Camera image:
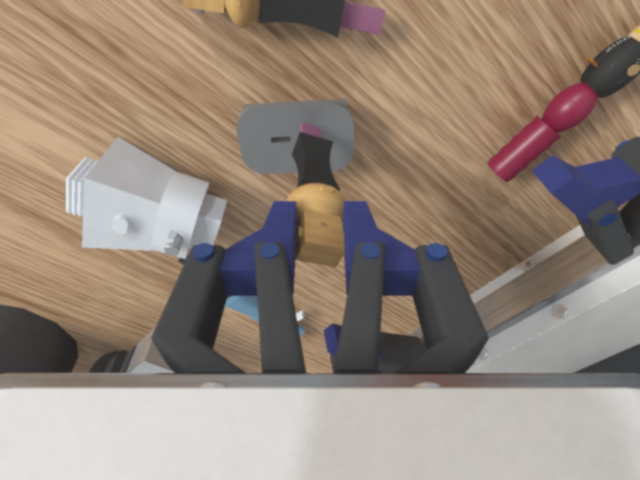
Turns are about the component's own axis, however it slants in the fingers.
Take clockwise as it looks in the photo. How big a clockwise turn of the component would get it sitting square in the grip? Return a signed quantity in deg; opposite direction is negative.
-20.3
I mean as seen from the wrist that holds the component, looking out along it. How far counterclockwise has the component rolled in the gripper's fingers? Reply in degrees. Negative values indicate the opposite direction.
-20.3
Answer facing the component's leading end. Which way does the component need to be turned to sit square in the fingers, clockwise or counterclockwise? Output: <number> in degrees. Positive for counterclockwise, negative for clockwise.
-20.3
